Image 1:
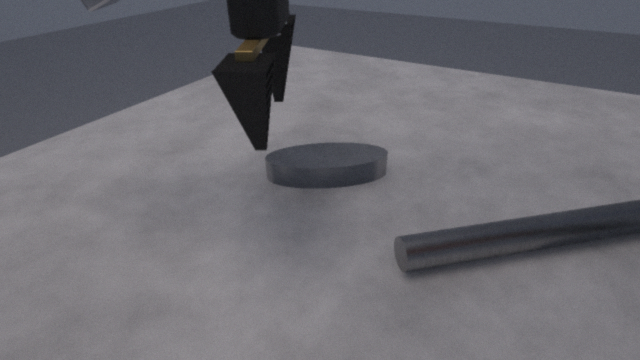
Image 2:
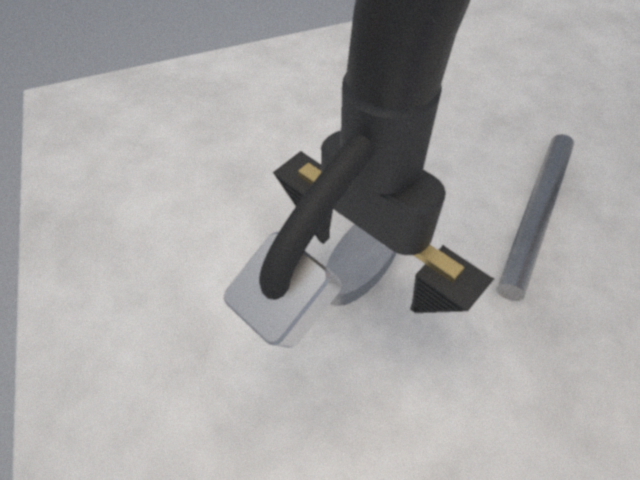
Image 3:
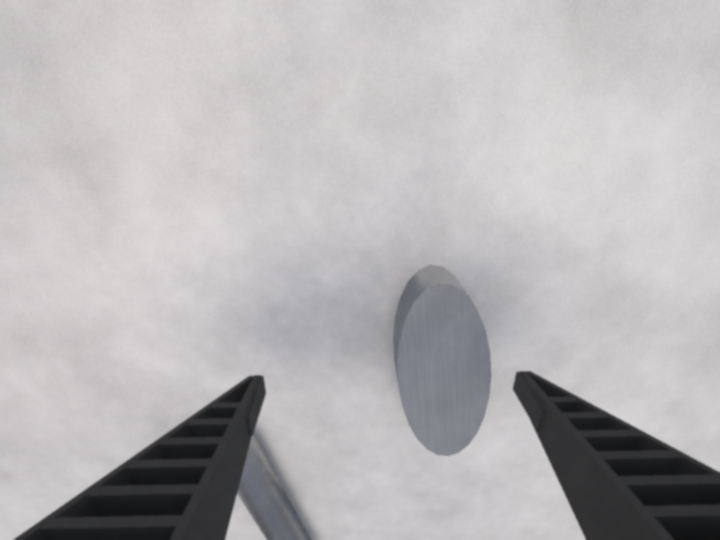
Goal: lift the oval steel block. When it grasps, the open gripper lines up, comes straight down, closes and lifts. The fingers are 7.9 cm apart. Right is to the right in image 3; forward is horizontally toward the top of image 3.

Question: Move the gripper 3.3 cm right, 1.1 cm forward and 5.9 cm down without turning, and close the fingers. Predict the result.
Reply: It slips out as the fingers close.

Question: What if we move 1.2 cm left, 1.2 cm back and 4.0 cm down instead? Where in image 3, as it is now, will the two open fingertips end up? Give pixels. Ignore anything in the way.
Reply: (261, 340) and (442, 337)

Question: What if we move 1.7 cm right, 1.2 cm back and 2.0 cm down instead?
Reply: (324, 372) and (529, 369)

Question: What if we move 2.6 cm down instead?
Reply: (281, 336) and (486, 333)

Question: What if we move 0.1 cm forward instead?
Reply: (264, 380) and (514, 376)

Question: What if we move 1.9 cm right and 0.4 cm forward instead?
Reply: (325, 373) and (577, 369)

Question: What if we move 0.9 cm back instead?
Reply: (268, 405) and (509, 400)

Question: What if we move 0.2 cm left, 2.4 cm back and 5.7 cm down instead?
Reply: (292, 341) and (452, 338)
